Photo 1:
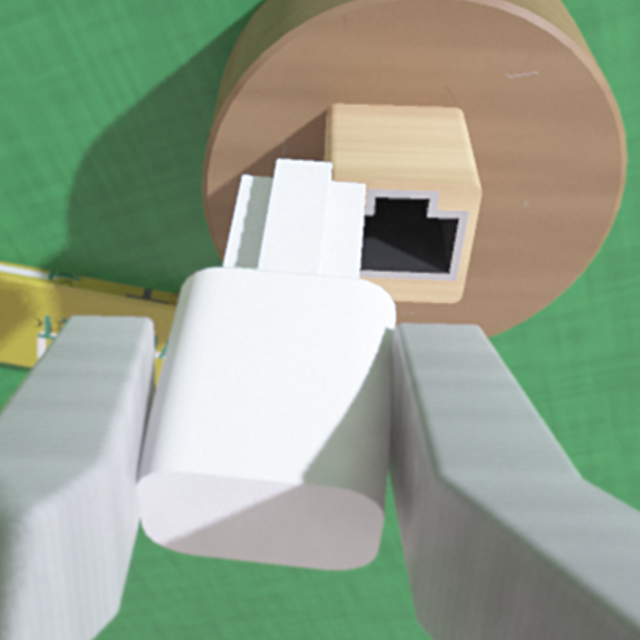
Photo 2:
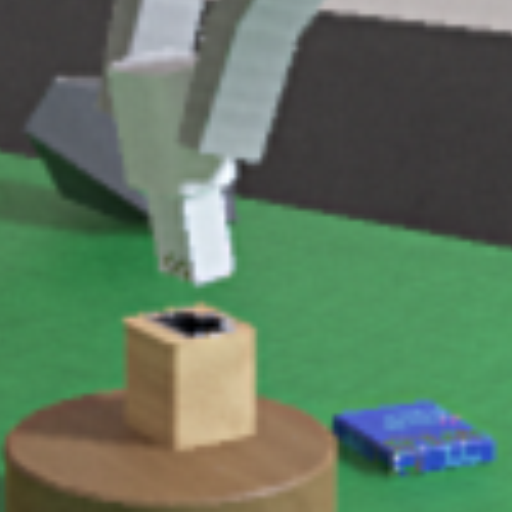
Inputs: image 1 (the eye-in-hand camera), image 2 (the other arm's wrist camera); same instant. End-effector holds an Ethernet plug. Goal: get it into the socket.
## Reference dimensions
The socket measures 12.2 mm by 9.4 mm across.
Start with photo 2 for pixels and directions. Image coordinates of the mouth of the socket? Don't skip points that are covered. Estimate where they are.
x=188, y=324
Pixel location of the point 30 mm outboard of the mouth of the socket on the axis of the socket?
x=189, y=135
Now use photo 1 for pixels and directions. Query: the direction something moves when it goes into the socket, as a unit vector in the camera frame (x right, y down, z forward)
[0.07, -0.65, 0.76]
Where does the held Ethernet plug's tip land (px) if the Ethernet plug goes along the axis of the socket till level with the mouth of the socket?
x=304, y=179
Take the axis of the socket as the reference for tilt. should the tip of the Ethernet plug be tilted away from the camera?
yes
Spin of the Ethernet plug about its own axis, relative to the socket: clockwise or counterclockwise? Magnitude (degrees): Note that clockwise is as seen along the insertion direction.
0 deg
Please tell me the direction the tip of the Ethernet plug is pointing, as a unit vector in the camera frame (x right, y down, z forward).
[0.13, -0.76, 0.64]
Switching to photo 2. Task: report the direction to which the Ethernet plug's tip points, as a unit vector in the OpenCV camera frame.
[0.17, 0.94, 0.31]
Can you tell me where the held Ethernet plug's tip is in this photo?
x=195, y=272
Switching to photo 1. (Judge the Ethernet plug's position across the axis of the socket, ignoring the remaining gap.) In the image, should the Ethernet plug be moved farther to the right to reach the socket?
Yes
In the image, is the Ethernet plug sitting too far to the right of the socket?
No
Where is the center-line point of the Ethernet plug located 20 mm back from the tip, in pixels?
x=280, y=364
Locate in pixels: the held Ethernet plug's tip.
x=303, y=204
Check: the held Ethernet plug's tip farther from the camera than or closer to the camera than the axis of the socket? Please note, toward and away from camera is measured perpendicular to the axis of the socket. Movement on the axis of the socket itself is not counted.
closer
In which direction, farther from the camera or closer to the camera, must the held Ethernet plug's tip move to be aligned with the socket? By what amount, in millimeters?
8.4 mm farther
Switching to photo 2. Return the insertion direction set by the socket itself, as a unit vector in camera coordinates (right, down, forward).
[0.00, 0.96, 0.29]
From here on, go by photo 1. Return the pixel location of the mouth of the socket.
x=396, y=244
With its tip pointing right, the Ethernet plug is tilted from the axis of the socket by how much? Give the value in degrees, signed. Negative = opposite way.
4
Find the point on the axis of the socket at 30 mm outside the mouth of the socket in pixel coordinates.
x=416, y=455
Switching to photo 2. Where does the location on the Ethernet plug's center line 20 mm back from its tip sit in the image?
x=175, y=153
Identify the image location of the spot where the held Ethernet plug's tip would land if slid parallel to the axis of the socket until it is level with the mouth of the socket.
x=195, y=301
